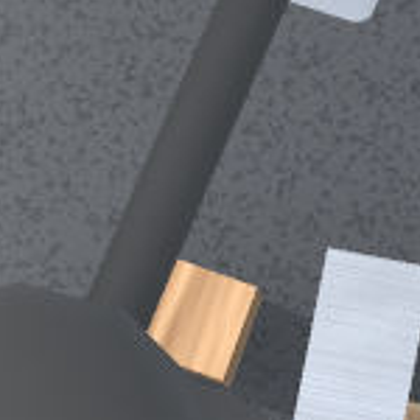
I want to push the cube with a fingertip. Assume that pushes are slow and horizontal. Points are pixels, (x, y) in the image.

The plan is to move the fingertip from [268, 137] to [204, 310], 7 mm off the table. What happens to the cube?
It slides along with almost no turn.
